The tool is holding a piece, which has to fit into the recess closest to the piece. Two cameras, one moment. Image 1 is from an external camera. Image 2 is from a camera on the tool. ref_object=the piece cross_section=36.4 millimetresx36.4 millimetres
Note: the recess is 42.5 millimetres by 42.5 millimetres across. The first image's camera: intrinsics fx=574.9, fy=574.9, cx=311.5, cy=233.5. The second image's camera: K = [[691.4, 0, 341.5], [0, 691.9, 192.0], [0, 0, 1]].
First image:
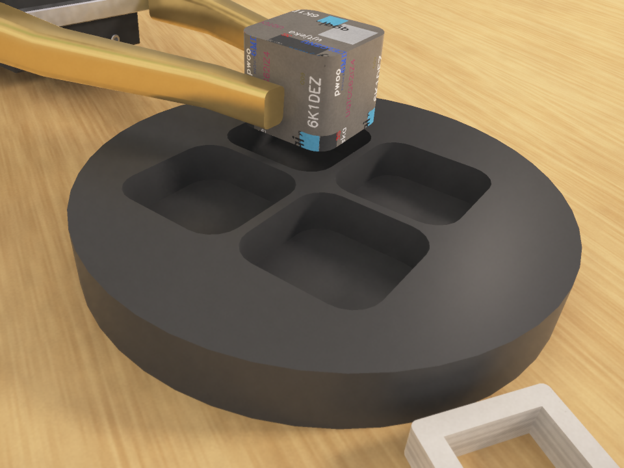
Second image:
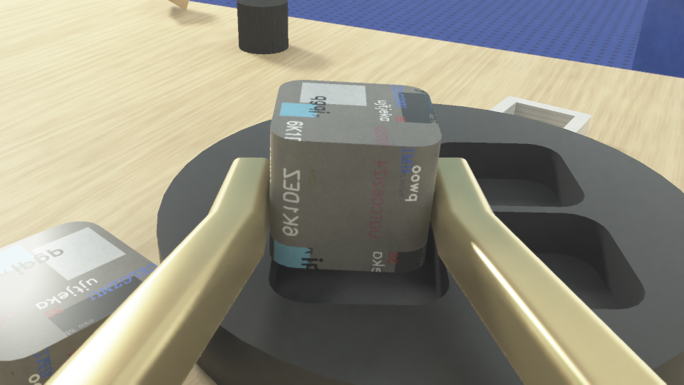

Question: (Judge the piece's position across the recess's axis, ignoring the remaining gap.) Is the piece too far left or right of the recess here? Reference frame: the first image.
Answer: right
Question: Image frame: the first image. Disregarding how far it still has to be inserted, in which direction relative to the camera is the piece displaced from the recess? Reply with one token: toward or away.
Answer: away
